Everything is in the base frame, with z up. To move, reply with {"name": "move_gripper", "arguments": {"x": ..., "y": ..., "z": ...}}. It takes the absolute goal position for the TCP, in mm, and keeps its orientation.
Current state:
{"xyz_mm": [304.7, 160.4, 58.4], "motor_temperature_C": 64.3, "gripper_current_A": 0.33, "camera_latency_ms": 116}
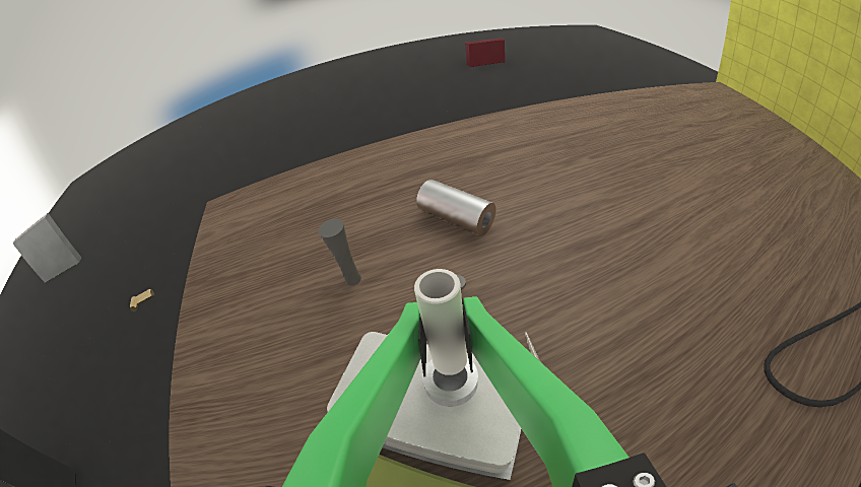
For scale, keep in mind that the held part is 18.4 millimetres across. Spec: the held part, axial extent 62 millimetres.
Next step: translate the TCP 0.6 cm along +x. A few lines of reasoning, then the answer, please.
Now at [304.7, 160.4, 58.4]
Move by [6.0, 0.0, 0.0]
x: 304.7 + 6.0 = 310.7
y: 160.4 + 0.0 = 160.4
z: 58.4 + 0.0 = 58.4
So: {"name": "move_gripper", "arguments": {"x": 310.7, "y": 160.4, "z": 58.4}}
